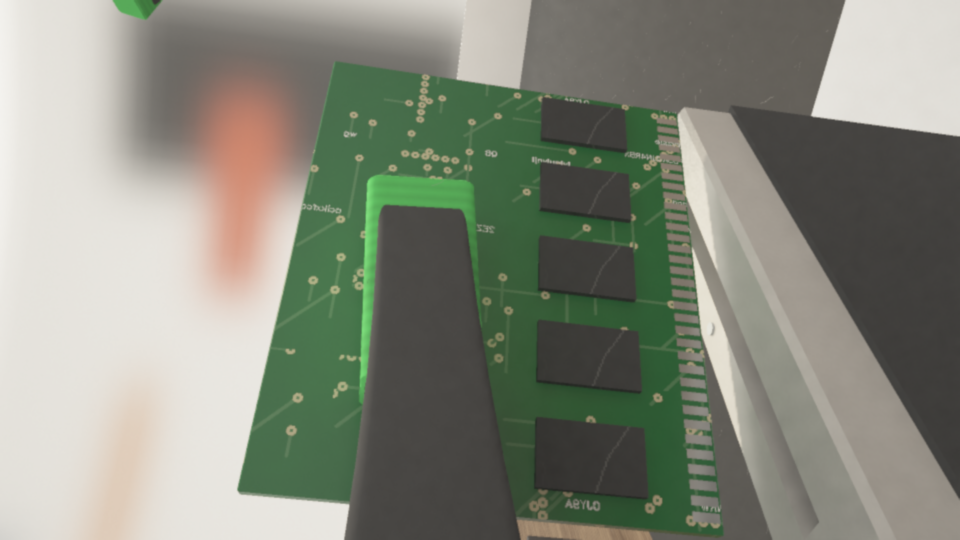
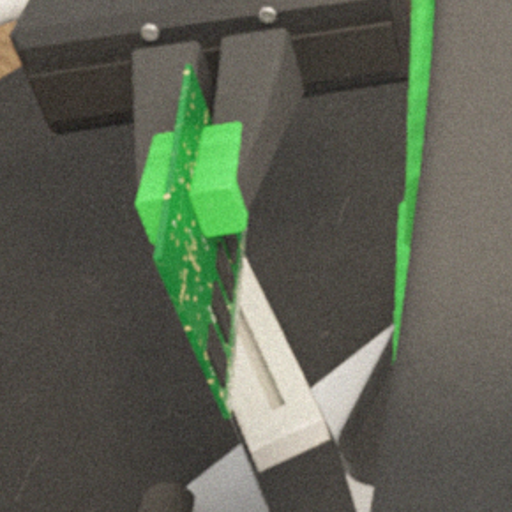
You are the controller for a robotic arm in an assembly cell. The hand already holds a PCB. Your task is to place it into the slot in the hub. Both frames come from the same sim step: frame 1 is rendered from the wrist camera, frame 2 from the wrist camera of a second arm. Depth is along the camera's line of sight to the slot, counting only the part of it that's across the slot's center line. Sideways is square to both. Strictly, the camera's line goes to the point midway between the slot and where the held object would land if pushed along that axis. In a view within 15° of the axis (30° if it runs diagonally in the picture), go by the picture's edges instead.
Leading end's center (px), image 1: (695, 291)
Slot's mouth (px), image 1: (722, 306)
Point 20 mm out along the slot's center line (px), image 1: (591, 291)
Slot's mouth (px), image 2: (236, 314)
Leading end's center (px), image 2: (236, 312)
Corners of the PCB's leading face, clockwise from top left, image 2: (241, 227), (246, 226), (231, 414), (225, 415)
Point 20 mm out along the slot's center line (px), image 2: (219, 265)
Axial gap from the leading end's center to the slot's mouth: 3.6 mm
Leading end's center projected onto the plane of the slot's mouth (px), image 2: (239, 321)
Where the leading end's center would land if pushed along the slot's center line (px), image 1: (718, 293)

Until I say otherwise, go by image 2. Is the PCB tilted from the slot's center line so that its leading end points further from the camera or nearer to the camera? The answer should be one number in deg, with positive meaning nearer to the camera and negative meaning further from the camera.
0

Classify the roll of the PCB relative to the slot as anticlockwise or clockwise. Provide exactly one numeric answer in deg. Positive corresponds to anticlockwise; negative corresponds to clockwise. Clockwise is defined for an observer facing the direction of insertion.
-21

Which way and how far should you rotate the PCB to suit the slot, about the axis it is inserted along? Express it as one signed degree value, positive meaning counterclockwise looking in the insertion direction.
+21°

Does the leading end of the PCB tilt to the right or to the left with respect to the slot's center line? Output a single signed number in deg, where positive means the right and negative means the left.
1

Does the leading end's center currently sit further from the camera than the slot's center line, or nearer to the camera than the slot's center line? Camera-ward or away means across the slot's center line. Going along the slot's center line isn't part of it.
Nearer
